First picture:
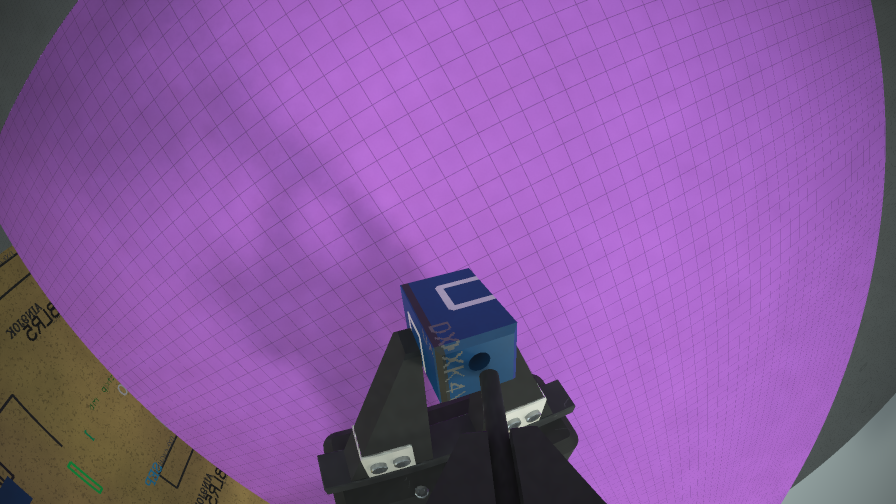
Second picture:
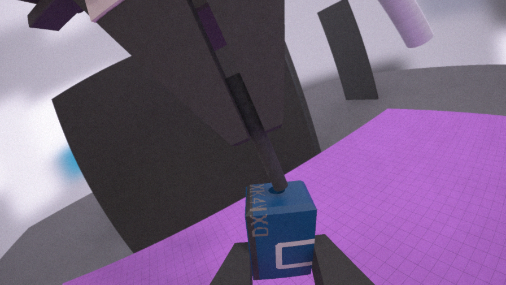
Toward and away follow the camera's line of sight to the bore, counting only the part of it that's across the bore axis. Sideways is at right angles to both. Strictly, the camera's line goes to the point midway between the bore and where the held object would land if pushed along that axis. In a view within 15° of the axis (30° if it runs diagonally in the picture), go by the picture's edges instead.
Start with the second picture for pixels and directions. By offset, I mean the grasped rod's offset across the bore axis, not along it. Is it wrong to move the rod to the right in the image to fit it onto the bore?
Yes
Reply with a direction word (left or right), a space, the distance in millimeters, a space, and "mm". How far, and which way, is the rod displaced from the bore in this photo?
right 1.3 mm
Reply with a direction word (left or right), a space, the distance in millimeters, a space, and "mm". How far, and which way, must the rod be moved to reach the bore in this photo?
left 1.3 mm
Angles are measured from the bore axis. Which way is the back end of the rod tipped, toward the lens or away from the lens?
Toward the lens
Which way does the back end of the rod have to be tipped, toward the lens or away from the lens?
Away from the lens
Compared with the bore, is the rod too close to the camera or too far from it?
Too close
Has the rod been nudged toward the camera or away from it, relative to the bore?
Toward it
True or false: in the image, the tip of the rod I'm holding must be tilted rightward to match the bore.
False
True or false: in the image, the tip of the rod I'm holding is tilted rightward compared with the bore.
True
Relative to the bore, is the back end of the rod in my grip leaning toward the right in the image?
No
